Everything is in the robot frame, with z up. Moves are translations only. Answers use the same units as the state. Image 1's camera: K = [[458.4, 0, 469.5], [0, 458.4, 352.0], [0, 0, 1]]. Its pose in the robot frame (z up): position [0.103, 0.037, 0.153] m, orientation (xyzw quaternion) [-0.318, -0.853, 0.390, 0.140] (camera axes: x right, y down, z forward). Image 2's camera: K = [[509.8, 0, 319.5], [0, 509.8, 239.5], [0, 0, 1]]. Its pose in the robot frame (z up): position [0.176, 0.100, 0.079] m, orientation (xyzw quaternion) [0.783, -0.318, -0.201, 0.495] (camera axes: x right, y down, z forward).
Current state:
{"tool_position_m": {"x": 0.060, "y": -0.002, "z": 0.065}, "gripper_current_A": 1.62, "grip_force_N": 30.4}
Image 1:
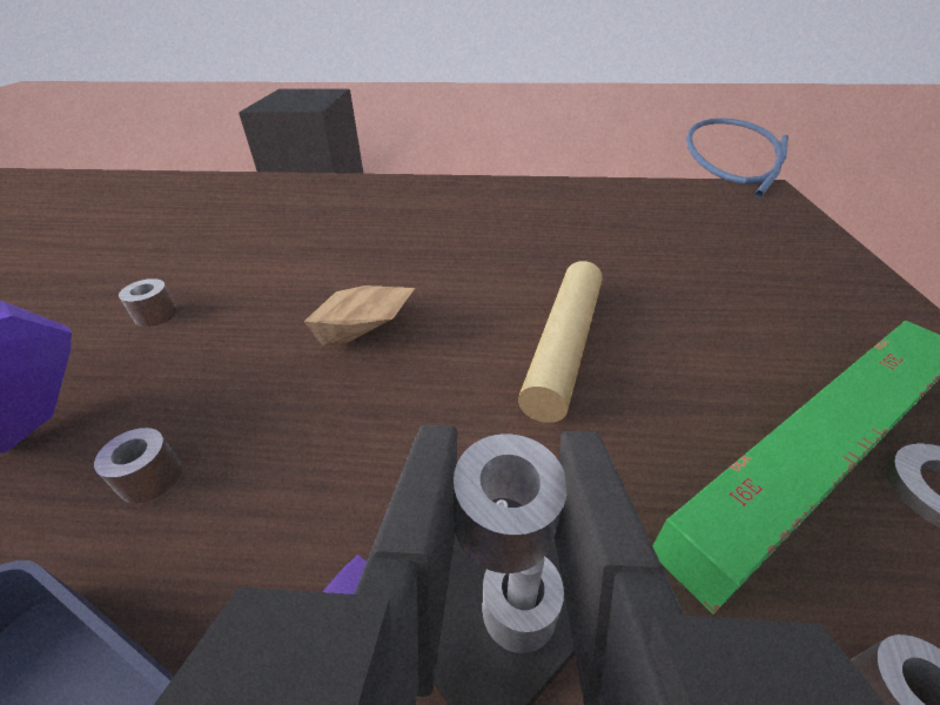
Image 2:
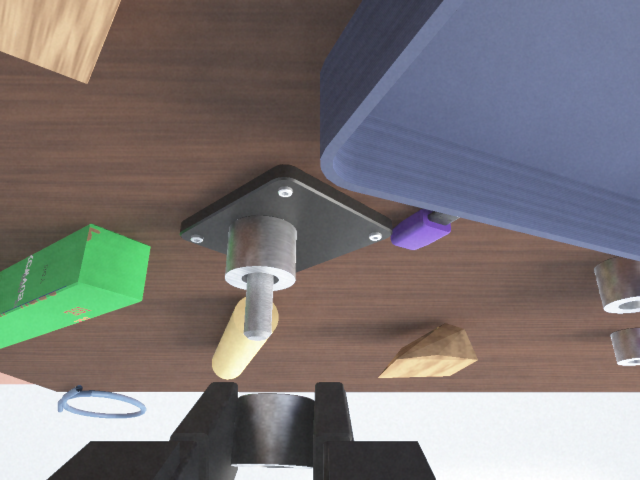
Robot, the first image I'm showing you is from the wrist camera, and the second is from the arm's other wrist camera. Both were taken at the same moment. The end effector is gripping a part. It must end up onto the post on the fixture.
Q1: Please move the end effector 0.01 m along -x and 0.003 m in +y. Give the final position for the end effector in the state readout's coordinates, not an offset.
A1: {"x": 0.050, "y": 0.001, "z": 0.065}
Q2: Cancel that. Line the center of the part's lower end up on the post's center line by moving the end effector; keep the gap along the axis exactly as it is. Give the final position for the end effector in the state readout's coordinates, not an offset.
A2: {"x": 0.054, "y": 0.002, "z": 0.065}
